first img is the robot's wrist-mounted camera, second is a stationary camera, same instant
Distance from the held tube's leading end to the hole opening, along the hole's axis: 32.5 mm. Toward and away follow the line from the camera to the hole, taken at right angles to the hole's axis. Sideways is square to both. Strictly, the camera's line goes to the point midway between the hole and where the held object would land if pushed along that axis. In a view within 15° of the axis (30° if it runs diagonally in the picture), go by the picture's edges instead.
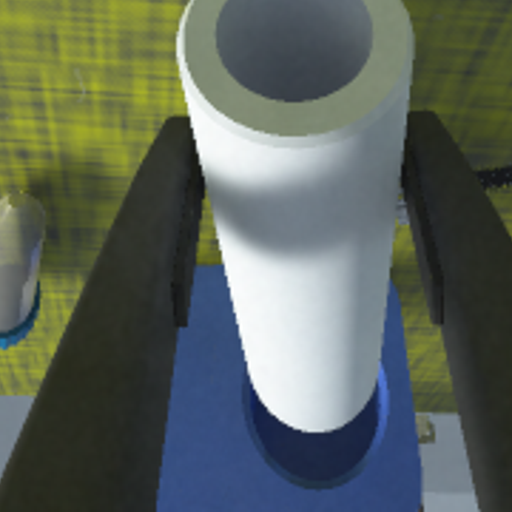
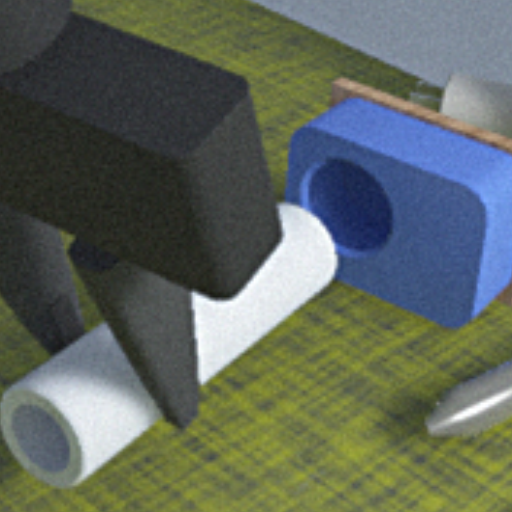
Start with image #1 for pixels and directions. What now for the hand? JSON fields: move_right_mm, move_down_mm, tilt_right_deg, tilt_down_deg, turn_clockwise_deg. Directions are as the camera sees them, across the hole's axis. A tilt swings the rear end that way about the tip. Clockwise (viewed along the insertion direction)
{"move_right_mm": -0.1, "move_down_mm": 1.0, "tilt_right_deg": 0, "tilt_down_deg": 0, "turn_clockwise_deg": 0}

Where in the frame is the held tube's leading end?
(312, 345)

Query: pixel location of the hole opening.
(314, 390)

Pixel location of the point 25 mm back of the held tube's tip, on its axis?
(310, 307)

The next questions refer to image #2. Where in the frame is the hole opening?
(346, 208)

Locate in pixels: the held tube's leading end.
(295, 248)

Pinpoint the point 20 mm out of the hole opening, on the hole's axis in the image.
(315, 231)

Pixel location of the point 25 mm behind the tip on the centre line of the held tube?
(253, 279)

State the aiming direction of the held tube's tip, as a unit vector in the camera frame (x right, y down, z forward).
[0.54, -0.36, 0.76]

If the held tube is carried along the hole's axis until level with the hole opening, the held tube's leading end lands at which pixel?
(345, 210)

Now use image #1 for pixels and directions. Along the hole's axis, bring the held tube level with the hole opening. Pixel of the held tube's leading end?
(314, 386)
